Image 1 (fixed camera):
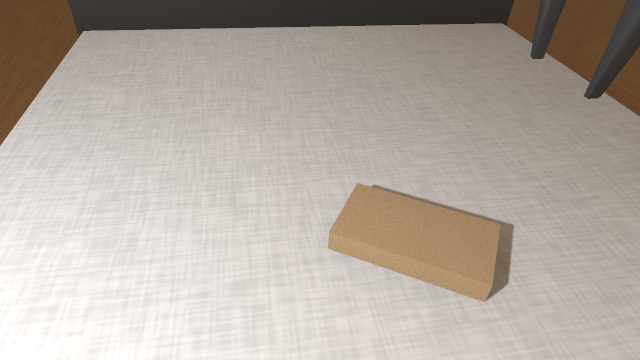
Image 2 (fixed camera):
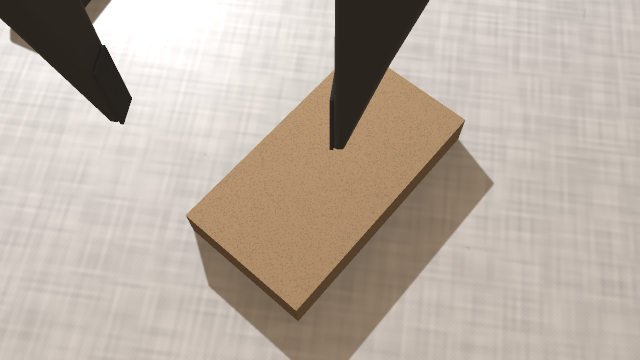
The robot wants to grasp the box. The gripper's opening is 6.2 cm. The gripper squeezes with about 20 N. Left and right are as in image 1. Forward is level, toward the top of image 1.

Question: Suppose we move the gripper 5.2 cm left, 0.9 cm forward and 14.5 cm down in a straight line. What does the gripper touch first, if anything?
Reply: Nothing
